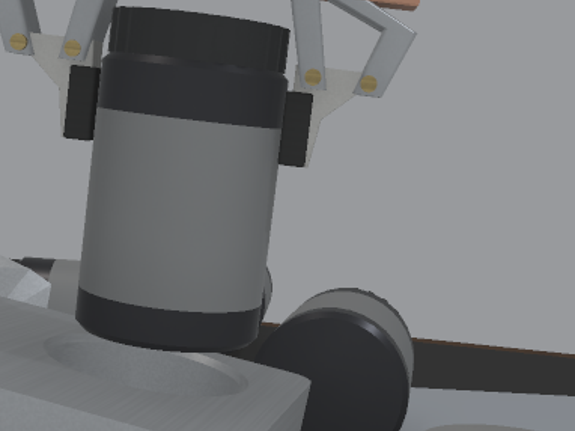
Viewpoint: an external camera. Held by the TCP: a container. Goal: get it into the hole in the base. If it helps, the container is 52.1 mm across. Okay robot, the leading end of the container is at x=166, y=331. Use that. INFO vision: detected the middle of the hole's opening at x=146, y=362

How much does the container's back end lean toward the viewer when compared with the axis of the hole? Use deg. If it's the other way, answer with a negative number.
1

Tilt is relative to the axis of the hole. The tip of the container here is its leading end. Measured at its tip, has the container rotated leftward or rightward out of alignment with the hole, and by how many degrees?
Rightward, 5°

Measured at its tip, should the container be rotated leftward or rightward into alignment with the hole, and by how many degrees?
Leftward, 5°

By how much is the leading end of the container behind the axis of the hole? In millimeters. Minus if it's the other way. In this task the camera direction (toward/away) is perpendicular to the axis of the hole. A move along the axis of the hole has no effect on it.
-3.4

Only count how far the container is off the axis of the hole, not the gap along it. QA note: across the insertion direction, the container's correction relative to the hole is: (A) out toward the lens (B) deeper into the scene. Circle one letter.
B

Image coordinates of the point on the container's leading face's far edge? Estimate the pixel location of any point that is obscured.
x=169, y=315

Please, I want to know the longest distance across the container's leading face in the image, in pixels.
168 px

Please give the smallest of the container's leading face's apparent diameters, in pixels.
36 px

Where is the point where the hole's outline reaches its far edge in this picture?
x=151, y=342

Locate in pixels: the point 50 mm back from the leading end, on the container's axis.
x=186, y=157

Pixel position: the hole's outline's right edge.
x=241, y=381

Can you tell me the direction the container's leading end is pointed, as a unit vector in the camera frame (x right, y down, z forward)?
[-0.12, 0.99, 0.10]

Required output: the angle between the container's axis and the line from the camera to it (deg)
78 deg

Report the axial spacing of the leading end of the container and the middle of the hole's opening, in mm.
10.8 mm

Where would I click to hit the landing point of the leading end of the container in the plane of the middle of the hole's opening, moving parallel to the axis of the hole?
x=158, y=368
